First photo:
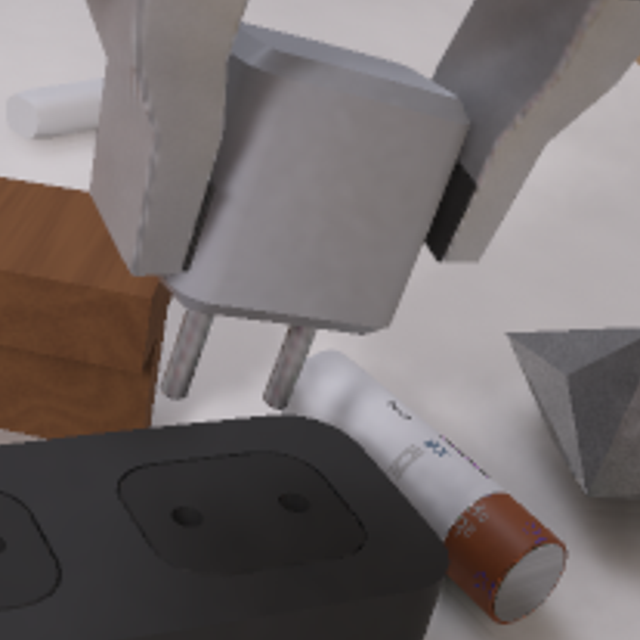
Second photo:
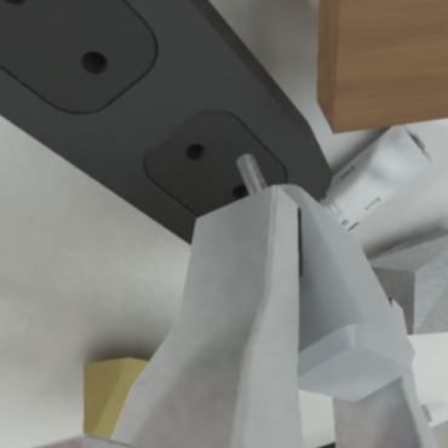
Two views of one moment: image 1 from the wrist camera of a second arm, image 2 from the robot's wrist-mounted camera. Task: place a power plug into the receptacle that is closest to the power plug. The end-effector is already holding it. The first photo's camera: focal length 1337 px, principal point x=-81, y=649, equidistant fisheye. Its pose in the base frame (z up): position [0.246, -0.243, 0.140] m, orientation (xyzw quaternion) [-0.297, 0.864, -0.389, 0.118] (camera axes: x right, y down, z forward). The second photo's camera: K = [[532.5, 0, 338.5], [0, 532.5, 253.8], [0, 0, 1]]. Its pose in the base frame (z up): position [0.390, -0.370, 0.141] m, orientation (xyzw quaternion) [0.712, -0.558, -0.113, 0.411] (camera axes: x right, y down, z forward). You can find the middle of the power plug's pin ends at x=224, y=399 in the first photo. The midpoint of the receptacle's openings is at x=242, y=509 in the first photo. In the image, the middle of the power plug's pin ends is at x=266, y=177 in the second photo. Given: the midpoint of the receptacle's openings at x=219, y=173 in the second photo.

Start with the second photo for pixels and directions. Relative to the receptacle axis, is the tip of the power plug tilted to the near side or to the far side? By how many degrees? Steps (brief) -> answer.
Tip at x=266, y=177
50 mm back along its center line: x=342, y=346
If it were straight, that would be at x=319, y=334
The difference has a component of 22.1 px to the far side
At about 2.6 px/mm, that's 22.1 / 2.6 = 8.5 mm
Its rear end leans asin(8.5 / 50) = 10° that way, so its tip points to the near side
Final answer: 10° to the near side
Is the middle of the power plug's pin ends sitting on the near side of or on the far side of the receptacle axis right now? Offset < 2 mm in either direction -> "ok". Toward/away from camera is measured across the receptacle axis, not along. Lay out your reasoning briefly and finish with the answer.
The second photo: tip at x=266, y=177, receptacle at x=219, y=173
The first photo: tip at x=224, y=399, receptacle at x=242, y=509
Let g be the gap along the axis, d the offset away from the second photo's camera, and s the offset to the right in the second photo
s ≈ 11.4 mm
In the second photo it looks 3.4 mm out along the axis: 0.62 g + 0.78 d - 0.05 s = 3.4
In the first photo it looks -6.3 mm across the axis (right is positive): 0.99 d - 0.13 s = -6.3
Solving: g = 12.5 mm, d = -4.9 mm
Final answer: Near side
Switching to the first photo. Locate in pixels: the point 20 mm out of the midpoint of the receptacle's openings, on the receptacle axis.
x=264, y=400
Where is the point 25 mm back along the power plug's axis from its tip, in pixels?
x=276, y=257
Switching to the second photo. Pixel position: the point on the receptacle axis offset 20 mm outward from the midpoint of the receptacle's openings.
x=232, y=221
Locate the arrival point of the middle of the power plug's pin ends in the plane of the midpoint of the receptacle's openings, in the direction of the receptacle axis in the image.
x=256, y=148
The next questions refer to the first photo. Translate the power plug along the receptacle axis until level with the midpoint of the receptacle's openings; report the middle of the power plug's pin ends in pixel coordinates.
x=212, y=465
